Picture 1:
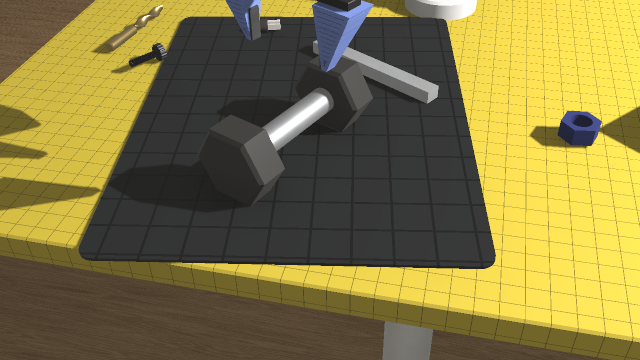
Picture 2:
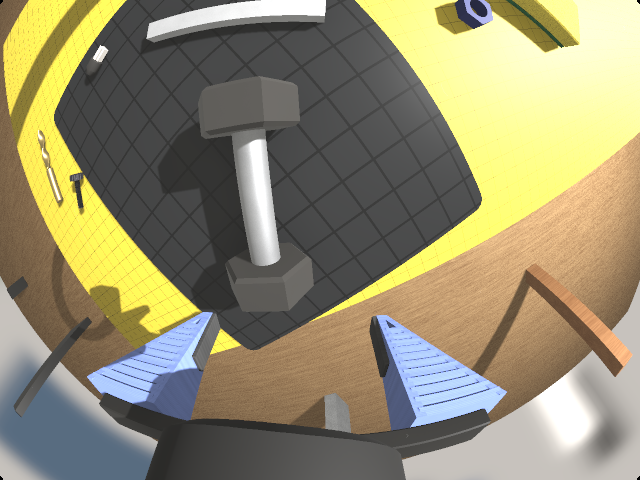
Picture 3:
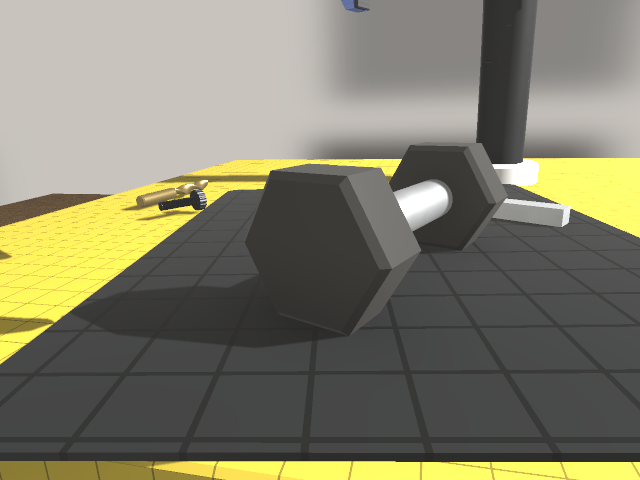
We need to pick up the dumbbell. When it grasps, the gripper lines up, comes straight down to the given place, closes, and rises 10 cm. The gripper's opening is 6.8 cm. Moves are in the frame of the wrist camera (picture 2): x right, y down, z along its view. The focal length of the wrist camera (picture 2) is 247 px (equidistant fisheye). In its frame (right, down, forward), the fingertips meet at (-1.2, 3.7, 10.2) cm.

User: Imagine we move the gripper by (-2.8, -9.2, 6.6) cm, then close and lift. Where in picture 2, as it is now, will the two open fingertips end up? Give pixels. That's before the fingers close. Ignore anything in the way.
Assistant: (220, 165) and (311, 161)

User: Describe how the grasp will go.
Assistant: It swings in the fingers, since they grip too far from its center of mass.

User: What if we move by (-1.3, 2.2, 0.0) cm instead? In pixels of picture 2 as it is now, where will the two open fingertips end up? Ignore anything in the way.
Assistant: (199, 359) and (339, 367)

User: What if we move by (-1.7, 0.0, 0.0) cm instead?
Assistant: (186, 317) and (330, 324)

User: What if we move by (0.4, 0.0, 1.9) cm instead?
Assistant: (239, 310) and (370, 311)

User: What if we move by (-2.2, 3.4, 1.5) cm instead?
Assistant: (200, 364) and (320, 373)
